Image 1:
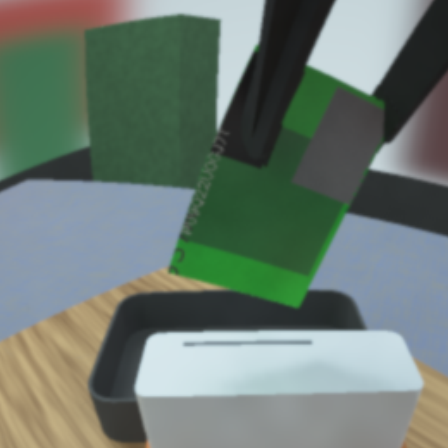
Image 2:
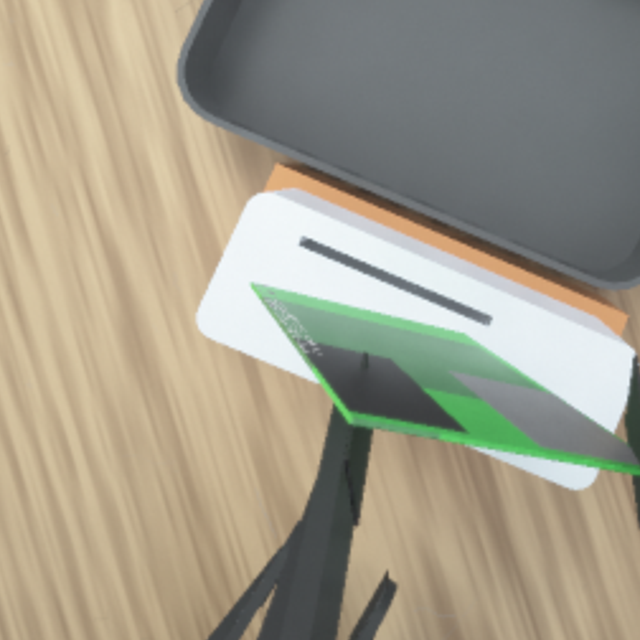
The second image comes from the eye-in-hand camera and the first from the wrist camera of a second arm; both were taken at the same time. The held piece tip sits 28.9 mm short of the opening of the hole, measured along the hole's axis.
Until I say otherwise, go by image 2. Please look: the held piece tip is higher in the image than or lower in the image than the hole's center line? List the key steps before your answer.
Leading end at (362, 310), hole at (396, 281)
Gap along the axis ≈ 28.9 mm
Pushed straight in, it lands at (371, 292)
Its miss has a component of 10.4 px toward the bottom of the picture
Scale that way ≈ 3.76 px/mm
Offset = 10.4 / 3.76 = 2.8 mm
Answer: lower

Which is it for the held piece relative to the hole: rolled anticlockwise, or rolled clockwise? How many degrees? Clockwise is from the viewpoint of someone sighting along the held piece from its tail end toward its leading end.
anticlockwise, 6°

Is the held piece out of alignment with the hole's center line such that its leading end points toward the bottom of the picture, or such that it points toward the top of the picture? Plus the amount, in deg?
up, 5°

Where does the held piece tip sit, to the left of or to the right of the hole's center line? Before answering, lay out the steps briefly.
Leading end at (362, 310), hole at (396, 281)
Gap along the axis ≈ 28.9 mm
Pushed straight in, it lands at (371, 292)
Its miss has a component of 25.1 px to the left
Scale that way ≈ 3.75 px/mm
Offset = 25.1 / 3.75 = 6.7 mm
Answer: left

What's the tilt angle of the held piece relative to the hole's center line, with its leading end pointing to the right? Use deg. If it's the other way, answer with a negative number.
-20

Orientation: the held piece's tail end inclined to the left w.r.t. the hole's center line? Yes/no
no

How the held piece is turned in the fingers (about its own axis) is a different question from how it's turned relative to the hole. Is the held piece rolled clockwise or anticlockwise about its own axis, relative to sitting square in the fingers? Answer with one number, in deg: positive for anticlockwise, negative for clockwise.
-18

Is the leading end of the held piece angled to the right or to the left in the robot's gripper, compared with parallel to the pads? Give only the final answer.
left
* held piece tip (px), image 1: (235, 290)
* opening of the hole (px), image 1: (248, 342)
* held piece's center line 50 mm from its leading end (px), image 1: (287, 169)
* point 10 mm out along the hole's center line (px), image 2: (394, 286)
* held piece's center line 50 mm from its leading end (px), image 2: (438, 375)
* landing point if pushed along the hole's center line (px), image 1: (236, 350)

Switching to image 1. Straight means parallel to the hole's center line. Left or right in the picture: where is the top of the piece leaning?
Right

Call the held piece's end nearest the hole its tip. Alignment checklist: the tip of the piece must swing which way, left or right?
right
